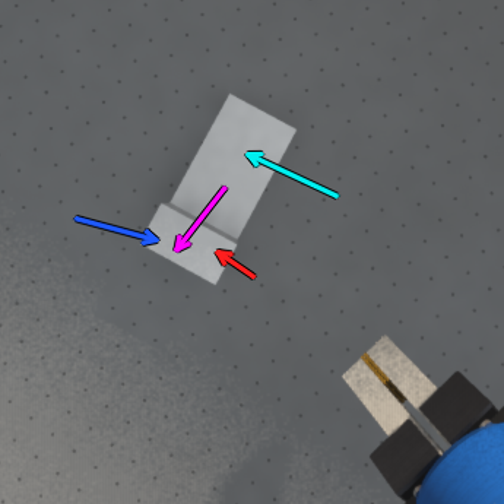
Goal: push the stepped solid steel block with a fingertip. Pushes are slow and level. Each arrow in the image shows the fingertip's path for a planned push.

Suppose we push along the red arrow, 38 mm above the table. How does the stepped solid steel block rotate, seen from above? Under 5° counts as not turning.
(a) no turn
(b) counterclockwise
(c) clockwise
c
